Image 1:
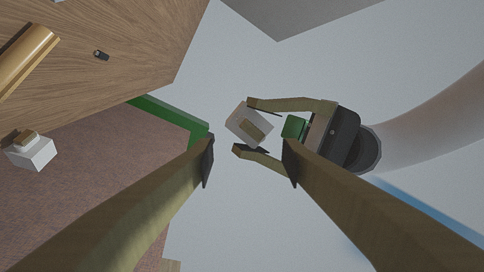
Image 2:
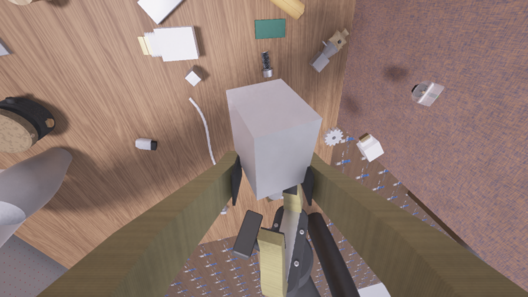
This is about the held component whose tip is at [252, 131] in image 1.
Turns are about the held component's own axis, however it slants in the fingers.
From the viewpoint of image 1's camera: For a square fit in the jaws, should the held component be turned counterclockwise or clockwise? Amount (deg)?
Counterclockwise, 24 degrees

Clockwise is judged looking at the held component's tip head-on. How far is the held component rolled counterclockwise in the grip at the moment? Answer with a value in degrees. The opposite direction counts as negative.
-24

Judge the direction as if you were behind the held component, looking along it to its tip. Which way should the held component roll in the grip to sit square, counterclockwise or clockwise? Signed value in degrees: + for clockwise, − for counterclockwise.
+24

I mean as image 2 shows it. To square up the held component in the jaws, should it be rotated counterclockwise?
No
